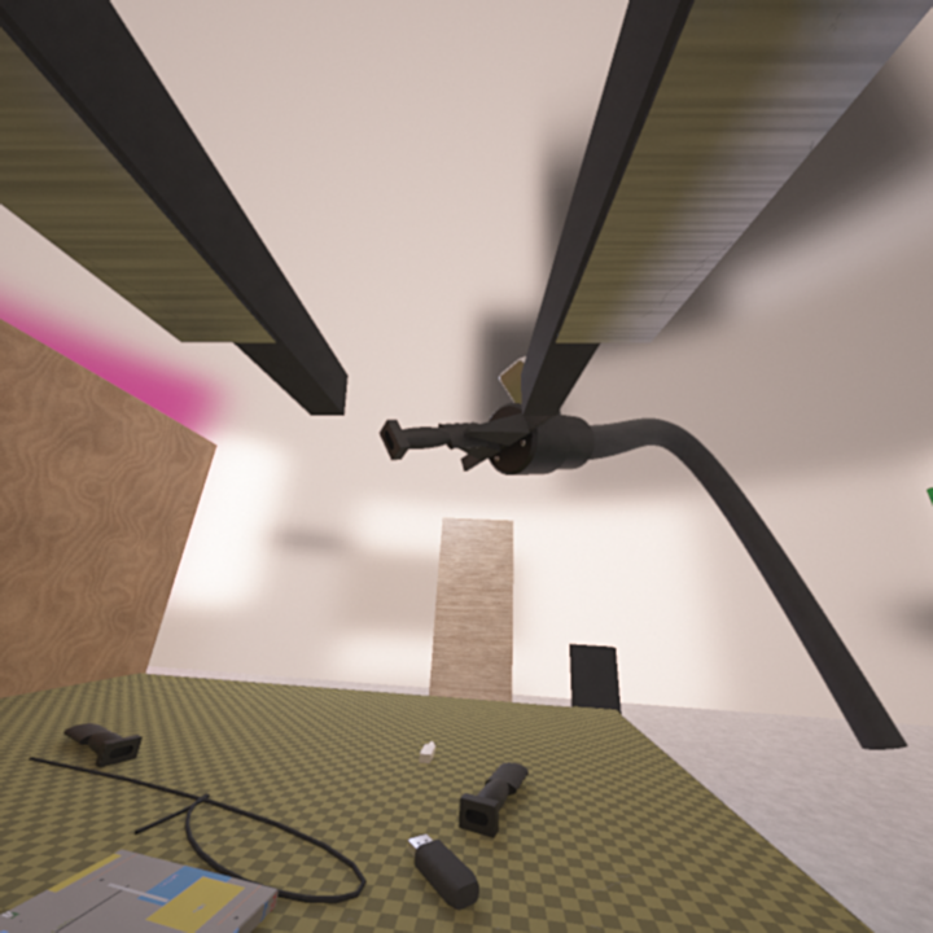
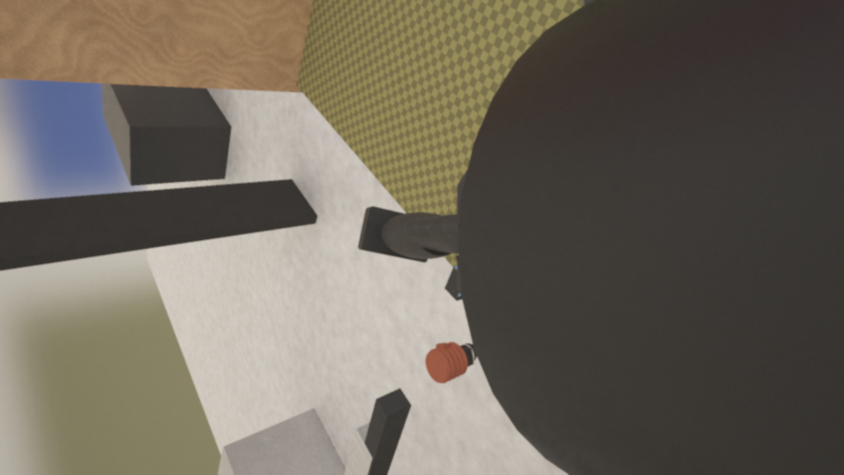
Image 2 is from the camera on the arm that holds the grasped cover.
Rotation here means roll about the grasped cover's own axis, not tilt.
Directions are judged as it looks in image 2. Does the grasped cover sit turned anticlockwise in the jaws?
No
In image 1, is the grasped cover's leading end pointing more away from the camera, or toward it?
Toward
